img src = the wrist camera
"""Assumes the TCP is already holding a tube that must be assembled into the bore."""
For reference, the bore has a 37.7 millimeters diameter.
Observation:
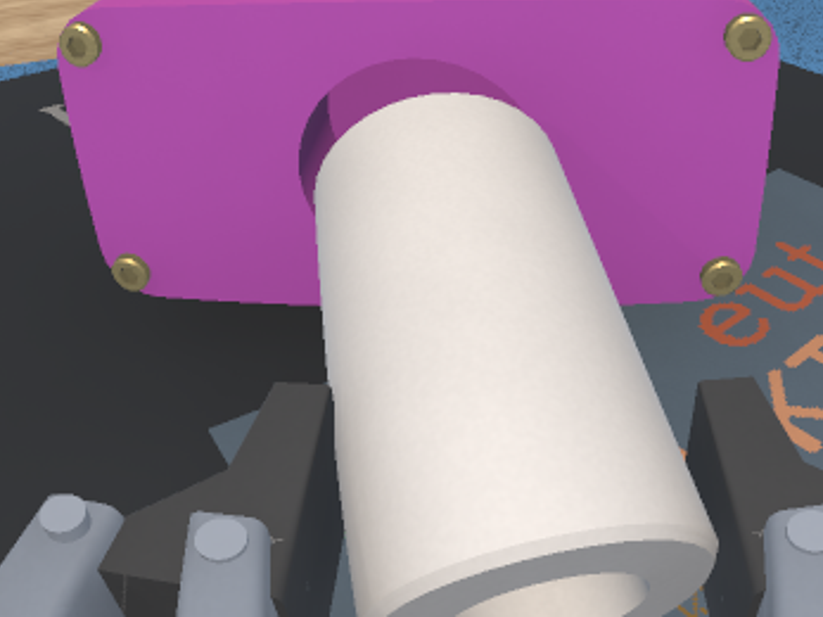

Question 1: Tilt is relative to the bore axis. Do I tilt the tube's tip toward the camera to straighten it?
No.
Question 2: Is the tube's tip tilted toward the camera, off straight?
Yes.
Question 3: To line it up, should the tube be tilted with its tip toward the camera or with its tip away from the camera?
Tilt it 10° with its tip away from the camera.
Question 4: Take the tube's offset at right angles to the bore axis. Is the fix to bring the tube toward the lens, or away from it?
Away from the lens, 1 mm.
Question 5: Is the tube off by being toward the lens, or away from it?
Toward the lens, 1 mm.
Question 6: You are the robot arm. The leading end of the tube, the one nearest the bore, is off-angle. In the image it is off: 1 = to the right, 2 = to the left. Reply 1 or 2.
2
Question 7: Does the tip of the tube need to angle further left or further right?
Further right
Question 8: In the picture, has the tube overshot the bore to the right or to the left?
It has overshot to the right.
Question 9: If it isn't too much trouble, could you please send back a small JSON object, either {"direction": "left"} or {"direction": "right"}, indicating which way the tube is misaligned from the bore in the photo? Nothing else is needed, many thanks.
{"direction": "right"}
